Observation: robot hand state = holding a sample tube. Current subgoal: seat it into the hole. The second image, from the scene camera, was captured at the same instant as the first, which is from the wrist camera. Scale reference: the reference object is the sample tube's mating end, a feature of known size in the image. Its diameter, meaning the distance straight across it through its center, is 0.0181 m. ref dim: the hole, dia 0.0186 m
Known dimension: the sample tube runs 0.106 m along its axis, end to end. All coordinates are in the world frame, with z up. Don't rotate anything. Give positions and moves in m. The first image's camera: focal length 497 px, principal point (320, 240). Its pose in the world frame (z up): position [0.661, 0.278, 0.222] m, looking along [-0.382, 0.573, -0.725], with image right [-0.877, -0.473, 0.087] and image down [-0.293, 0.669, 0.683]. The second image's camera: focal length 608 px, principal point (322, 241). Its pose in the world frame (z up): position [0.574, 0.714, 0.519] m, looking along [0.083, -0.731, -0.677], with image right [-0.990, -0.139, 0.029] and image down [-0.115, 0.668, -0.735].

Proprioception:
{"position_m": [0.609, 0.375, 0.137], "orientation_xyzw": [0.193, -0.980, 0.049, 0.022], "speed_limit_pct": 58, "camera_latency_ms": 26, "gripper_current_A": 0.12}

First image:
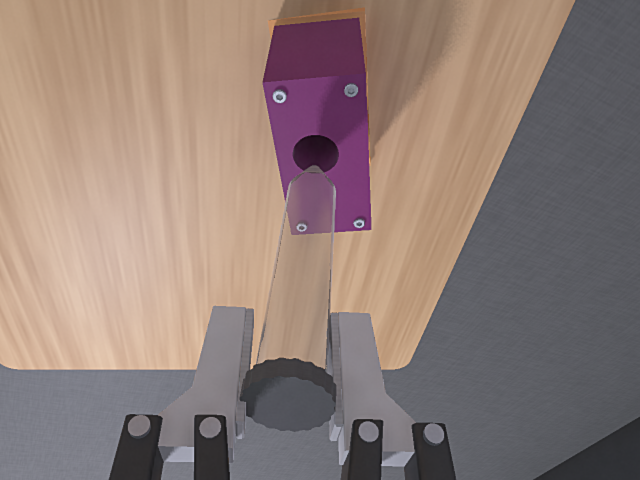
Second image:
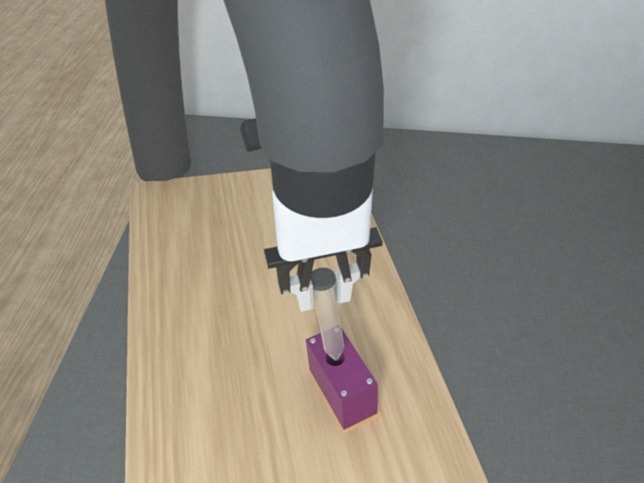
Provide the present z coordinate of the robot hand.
0.137 m
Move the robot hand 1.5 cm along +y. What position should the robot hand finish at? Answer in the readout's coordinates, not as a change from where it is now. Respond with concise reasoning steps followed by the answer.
Now at [0.609, 0.375, 0.137]
Move by [0.000, 0.015, 0.000]
x: 0.609 + 0.000 = 0.609
y: 0.375 + 0.015 = 0.390
z: 0.137 + 0.000 = 0.137
=> [0.609, 0.390, 0.137]
